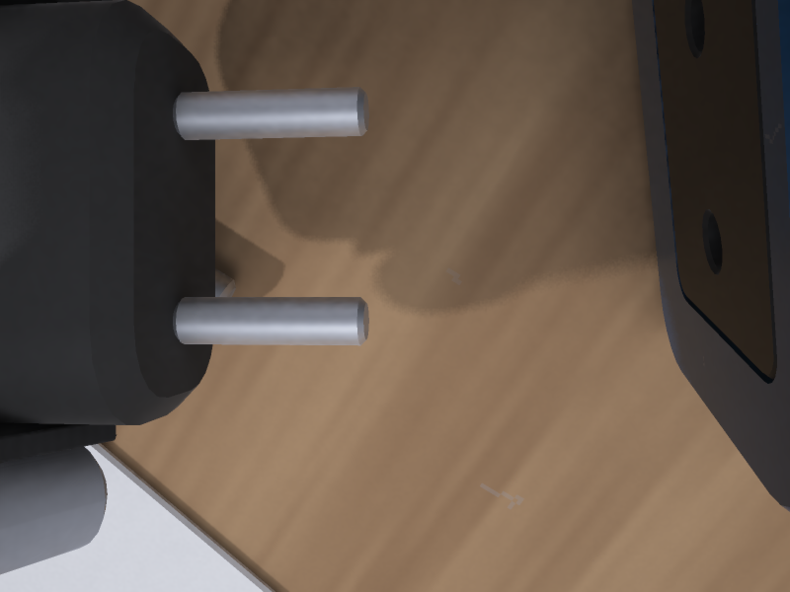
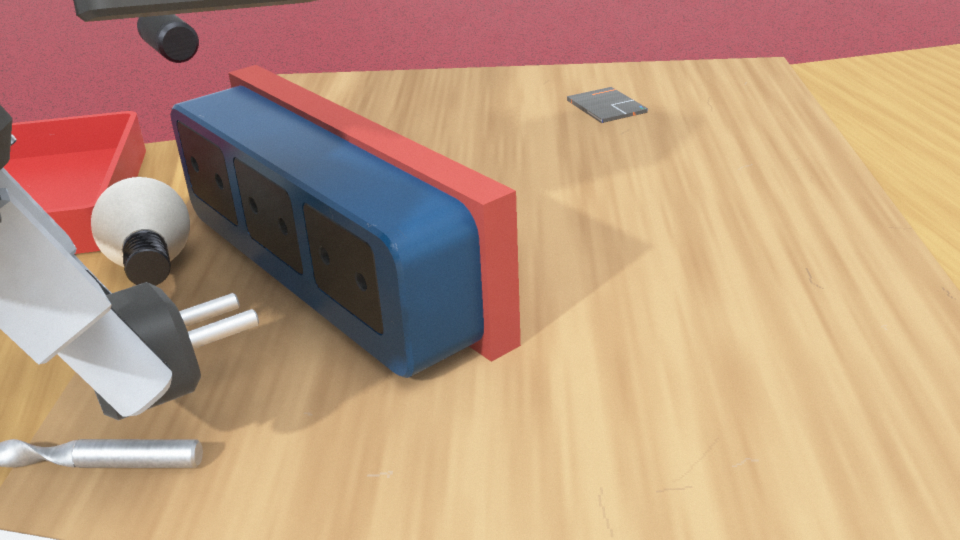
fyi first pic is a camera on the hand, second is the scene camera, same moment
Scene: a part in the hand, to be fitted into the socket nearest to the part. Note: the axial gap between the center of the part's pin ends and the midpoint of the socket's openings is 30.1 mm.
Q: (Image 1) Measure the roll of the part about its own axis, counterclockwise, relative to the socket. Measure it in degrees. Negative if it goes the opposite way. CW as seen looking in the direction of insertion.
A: +15

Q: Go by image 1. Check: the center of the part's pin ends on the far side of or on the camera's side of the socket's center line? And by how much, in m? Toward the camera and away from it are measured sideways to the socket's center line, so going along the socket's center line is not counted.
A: camera's side, 0.0013 m

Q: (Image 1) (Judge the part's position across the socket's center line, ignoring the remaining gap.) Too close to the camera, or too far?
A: Too close.

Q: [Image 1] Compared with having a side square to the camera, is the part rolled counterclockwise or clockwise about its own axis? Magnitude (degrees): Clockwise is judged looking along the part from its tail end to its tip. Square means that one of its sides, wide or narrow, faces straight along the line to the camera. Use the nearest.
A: counterclockwise, 6 degrees

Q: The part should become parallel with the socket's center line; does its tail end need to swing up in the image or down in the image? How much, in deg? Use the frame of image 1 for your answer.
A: down, 9 degrees

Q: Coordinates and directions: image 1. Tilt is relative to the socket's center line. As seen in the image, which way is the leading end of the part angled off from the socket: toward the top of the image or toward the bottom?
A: bottom
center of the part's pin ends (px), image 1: (366, 216)
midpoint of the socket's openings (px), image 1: (703, 135)
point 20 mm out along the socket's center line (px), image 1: (474, 174)
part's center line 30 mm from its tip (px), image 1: (53, 220)
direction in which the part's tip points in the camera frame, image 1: [0.99, 0.00, -0.11]
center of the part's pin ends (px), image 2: (246, 308)
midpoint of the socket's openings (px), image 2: (341, 268)
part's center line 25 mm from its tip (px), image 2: (149, 342)
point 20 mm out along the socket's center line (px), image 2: (278, 295)
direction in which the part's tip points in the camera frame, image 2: [0.85, -0.32, 0.41]
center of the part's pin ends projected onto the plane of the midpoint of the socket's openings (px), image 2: (345, 265)
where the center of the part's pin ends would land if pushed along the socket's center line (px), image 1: (710, 160)
